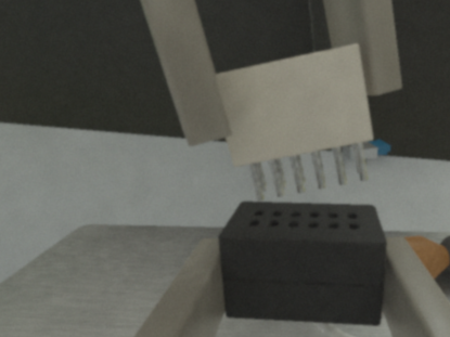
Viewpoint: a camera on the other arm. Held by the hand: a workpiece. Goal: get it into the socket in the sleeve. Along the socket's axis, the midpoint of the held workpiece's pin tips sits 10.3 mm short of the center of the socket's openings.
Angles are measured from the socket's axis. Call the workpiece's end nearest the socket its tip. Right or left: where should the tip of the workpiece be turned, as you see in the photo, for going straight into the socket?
left
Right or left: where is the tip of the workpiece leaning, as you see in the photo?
right
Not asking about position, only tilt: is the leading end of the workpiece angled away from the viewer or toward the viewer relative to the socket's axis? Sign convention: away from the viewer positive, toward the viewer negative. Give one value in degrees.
0
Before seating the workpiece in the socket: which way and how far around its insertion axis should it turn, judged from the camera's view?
clockwise 4°
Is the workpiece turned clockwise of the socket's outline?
No.
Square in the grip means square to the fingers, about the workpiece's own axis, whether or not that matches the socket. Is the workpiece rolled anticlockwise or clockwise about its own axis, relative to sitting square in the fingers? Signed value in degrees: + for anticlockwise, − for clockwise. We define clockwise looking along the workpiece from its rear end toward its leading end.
-23
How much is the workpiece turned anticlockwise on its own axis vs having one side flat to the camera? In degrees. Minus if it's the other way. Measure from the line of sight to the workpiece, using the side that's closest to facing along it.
-5
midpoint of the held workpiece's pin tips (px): (311, 185)
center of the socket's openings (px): (304, 219)
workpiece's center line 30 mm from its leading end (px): (284, 62)
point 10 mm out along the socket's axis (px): (303, 183)
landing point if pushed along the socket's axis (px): (312, 221)
